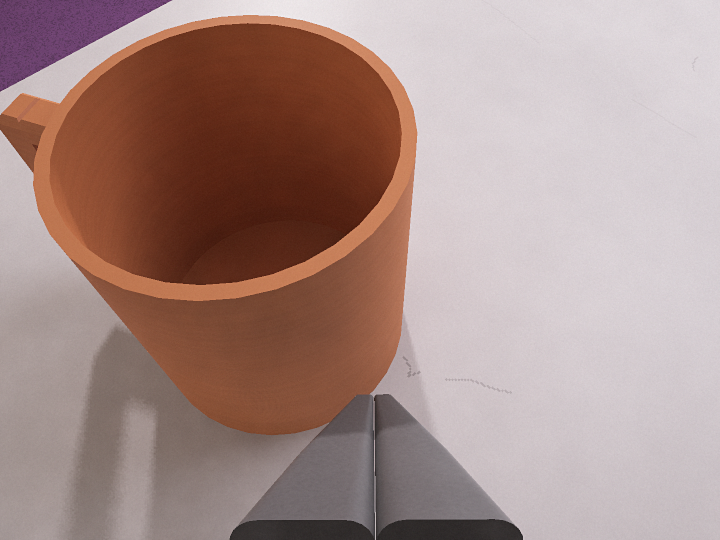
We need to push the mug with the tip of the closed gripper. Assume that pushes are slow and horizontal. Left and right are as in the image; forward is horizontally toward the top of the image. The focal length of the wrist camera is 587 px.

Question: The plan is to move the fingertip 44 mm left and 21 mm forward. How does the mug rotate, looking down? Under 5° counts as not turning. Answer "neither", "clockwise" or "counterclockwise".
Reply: clockwise

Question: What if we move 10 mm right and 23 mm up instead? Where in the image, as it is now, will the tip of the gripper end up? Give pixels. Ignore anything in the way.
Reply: (424, 375)

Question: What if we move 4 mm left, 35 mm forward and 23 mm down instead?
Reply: (360, 319)

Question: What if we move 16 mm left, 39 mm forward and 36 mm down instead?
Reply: (322, 327)

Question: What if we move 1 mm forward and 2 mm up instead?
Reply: (373, 406)

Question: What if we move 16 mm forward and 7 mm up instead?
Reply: (373, 338)
